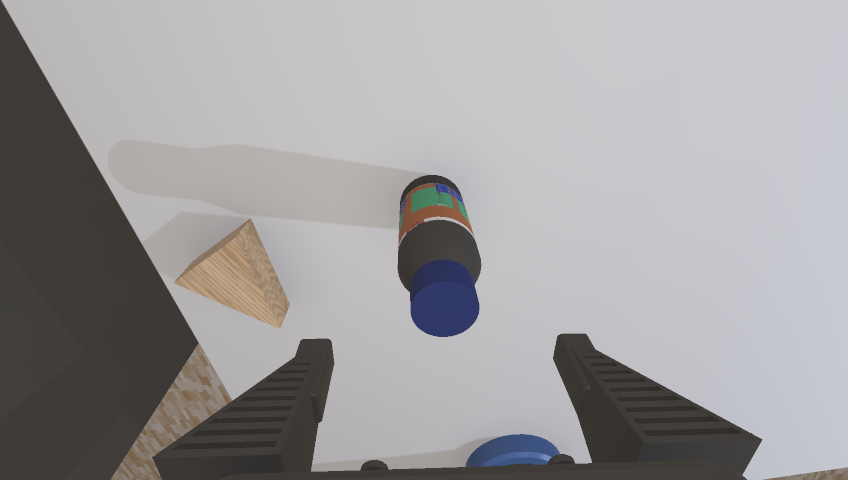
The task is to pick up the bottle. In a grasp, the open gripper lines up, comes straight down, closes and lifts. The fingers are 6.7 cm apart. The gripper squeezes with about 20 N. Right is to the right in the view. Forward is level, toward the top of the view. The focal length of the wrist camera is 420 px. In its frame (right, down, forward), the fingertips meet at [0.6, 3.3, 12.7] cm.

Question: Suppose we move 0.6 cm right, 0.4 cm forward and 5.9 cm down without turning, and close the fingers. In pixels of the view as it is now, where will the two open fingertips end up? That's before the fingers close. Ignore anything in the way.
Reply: [368, 245] and [526, 243]

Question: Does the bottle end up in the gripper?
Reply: No

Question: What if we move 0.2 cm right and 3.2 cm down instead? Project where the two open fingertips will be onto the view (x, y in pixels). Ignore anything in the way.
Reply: [352, 289] and [532, 286]

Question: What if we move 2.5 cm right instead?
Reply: [418, 349] and [636, 344]
